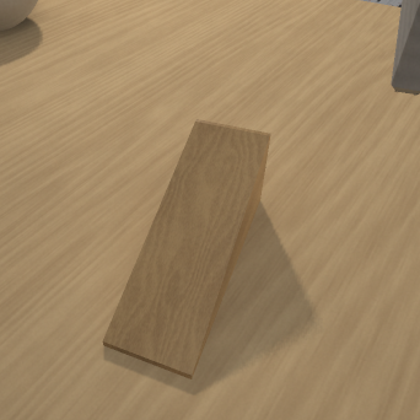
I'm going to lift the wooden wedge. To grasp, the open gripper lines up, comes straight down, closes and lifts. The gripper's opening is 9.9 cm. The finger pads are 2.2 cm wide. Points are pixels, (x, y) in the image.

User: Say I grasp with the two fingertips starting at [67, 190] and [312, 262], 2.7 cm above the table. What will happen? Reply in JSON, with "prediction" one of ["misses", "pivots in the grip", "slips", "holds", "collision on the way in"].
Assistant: {"prediction": "misses"}
